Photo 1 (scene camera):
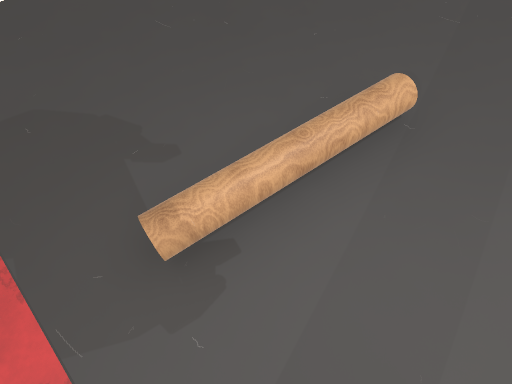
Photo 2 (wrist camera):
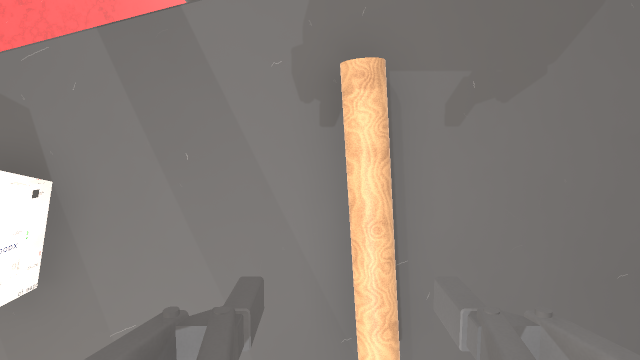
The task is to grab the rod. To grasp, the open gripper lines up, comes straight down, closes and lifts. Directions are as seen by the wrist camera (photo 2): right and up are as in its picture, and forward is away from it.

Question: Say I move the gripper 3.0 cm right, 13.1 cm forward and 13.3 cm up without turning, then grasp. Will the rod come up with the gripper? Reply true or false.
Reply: false
